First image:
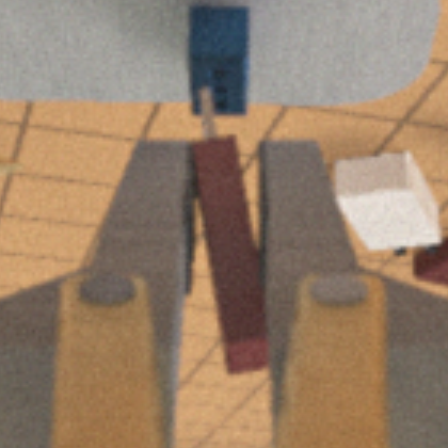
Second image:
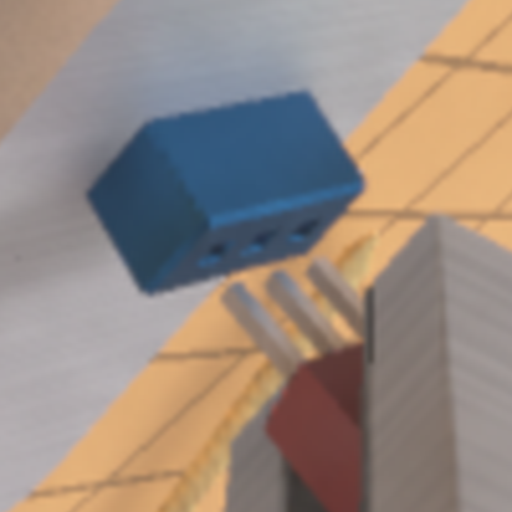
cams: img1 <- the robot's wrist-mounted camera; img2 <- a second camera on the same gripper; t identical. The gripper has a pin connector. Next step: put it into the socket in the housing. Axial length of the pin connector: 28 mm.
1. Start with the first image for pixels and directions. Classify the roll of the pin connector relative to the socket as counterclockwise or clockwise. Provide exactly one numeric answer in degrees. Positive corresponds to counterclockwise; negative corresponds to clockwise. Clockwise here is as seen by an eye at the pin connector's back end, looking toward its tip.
0
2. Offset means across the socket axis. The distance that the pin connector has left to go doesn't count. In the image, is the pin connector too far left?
Yes
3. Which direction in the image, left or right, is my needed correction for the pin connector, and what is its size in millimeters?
Right, 1.4 mm
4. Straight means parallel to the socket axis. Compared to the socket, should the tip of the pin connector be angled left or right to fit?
Right.
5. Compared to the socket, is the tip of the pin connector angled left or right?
Left.
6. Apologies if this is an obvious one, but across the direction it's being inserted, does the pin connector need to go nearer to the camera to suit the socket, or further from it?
nearer
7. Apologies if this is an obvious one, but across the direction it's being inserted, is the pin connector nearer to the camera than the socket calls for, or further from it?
further
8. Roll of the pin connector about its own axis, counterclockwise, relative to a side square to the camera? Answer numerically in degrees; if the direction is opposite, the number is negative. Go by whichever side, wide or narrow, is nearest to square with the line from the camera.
-3
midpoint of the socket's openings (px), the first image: (218, 90)
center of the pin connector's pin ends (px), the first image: (205, 105)
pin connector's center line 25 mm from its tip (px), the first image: (243, 326)
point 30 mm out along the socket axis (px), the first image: (210, 360)
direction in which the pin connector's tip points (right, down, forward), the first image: [-0.16, -0.88, 0.45]
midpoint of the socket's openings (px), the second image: (261, 242)
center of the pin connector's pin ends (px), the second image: (273, 277)
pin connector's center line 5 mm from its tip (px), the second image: (331, 346)
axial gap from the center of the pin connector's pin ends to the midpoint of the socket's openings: 1.4 mm
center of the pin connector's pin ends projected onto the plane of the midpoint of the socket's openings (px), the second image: (259, 255)
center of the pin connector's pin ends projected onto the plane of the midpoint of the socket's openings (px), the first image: (205, 94)
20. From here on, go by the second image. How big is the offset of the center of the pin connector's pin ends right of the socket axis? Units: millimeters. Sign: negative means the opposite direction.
-0.4
